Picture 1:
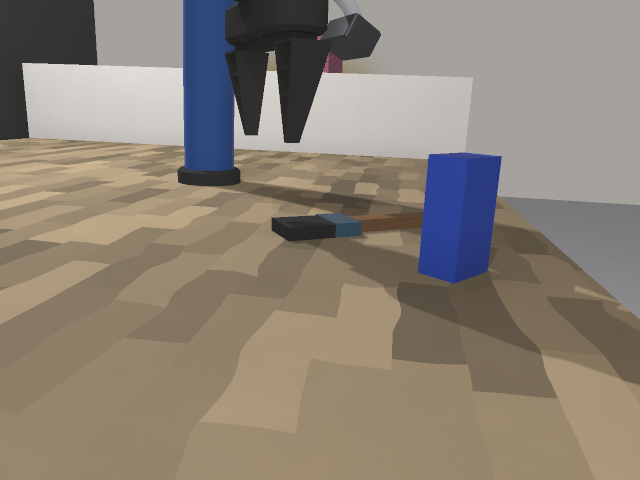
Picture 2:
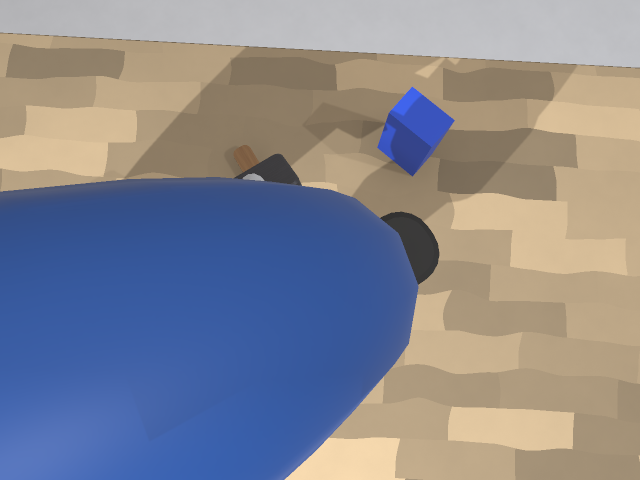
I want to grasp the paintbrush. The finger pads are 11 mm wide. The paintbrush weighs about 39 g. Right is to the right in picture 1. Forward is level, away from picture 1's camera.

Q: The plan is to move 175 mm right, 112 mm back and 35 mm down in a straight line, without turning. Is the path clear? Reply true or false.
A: false
